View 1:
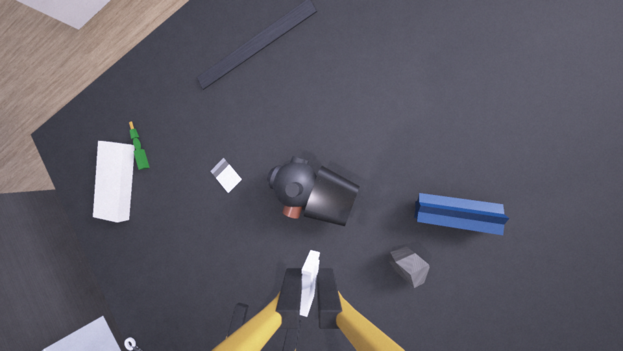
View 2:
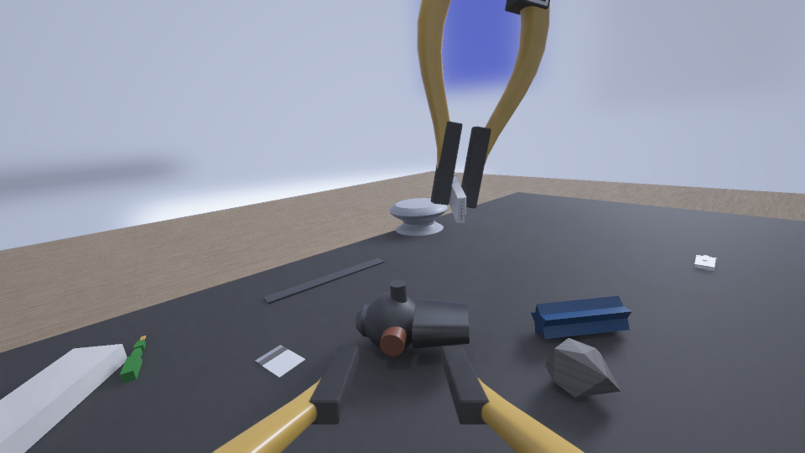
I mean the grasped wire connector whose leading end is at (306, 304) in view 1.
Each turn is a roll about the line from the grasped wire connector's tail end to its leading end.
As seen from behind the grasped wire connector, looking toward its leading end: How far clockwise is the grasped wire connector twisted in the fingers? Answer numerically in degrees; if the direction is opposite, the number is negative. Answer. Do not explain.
14.8
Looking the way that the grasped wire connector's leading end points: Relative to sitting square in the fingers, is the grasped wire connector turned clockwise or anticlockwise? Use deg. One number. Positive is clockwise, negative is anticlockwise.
14.8
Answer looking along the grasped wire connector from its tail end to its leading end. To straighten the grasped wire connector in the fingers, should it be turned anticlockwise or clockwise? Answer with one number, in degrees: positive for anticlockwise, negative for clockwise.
14.8
